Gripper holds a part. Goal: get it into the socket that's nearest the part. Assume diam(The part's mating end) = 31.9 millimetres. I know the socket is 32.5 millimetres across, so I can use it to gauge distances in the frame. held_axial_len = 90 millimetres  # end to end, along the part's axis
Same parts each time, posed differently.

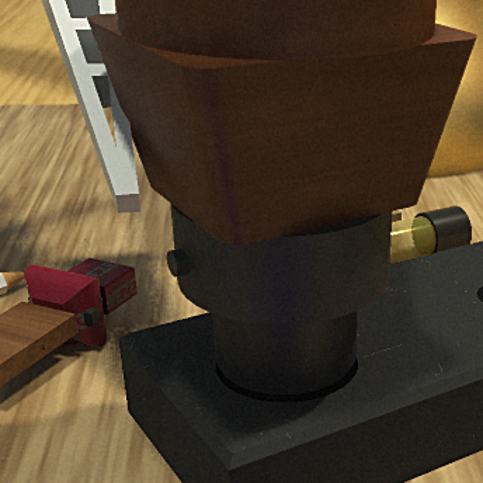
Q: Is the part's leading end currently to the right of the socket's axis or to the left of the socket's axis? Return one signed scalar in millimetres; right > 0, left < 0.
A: -0.2
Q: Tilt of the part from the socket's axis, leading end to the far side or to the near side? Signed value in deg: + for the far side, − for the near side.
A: 0.0
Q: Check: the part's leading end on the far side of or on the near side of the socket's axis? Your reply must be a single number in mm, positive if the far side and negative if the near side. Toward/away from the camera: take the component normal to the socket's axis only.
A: 0.0
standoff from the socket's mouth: 1.3 mm

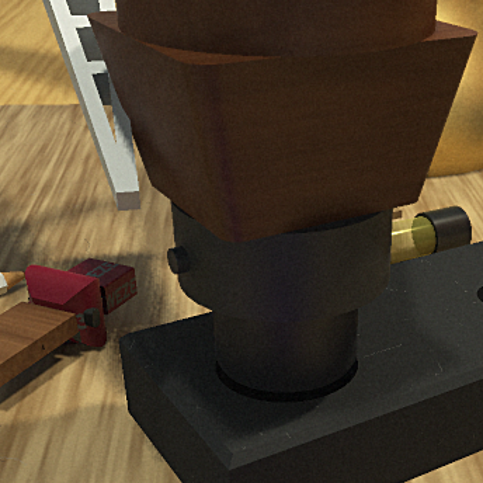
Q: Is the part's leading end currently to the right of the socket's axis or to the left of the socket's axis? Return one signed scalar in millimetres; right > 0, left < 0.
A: 0.0
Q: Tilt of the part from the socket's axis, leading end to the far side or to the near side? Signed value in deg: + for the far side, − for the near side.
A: 0.0
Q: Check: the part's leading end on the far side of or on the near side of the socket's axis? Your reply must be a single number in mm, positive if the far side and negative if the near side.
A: 0.0
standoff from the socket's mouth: 1.8 mm

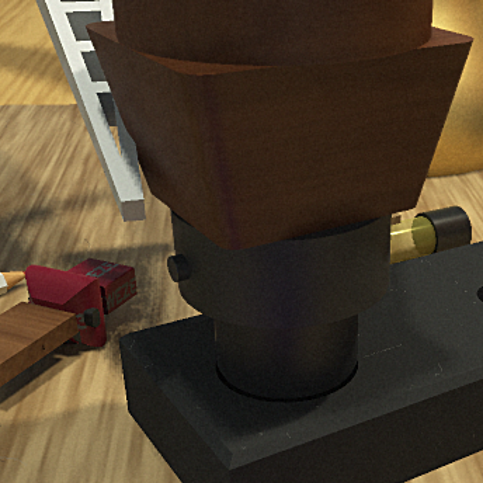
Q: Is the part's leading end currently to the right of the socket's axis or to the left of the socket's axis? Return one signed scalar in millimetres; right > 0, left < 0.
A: 0.2
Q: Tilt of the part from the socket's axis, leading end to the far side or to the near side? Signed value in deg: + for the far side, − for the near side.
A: -0.2
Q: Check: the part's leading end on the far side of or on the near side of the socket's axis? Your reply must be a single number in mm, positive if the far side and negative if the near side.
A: 0.0
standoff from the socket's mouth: 0.3 mm

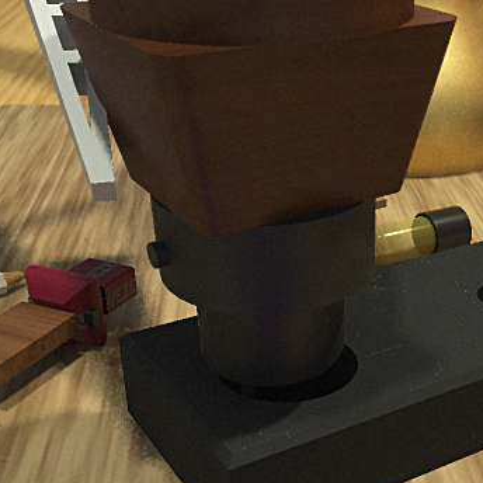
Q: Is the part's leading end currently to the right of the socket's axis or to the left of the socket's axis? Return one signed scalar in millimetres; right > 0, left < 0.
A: -3.1
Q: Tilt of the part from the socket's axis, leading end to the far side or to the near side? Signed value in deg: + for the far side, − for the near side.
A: 1.0
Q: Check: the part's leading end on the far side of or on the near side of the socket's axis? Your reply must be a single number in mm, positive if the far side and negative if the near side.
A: -0.7
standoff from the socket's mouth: 4.3 mm

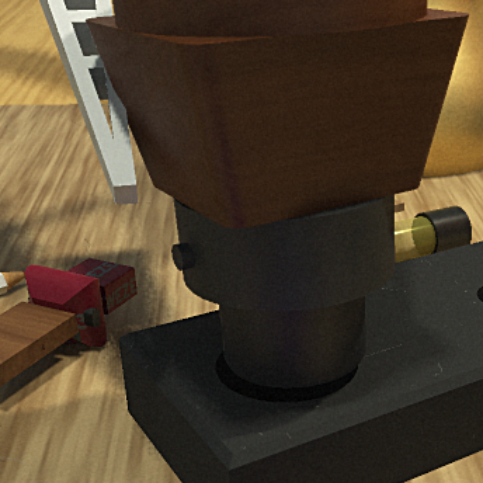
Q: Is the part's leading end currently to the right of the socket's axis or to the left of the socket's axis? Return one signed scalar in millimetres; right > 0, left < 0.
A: 2.0
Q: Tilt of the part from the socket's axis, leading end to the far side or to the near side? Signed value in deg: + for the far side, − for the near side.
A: -3.6
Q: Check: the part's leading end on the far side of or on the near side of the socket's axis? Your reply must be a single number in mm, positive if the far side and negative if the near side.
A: -0.9
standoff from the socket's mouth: 2.6 mm

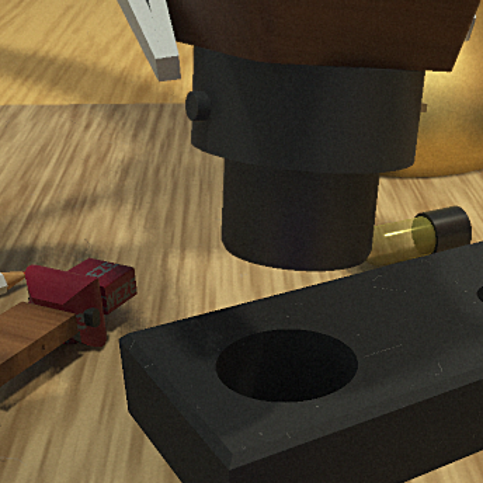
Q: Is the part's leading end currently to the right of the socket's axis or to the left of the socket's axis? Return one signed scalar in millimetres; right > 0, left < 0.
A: 2.5
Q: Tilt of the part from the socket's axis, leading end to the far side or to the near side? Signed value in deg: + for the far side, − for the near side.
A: -7.7
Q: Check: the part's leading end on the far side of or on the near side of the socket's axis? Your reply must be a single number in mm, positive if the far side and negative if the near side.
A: 0.4
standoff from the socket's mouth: 28.0 mm

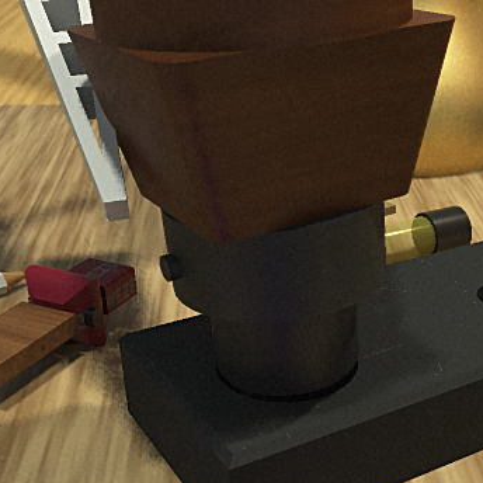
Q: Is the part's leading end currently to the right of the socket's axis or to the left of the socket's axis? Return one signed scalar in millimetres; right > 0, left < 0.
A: 0.4
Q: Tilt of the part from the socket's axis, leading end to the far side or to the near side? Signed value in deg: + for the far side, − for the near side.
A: -1.7
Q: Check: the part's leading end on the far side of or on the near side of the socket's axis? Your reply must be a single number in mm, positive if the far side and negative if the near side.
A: -2.2
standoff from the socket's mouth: 2.1 mm
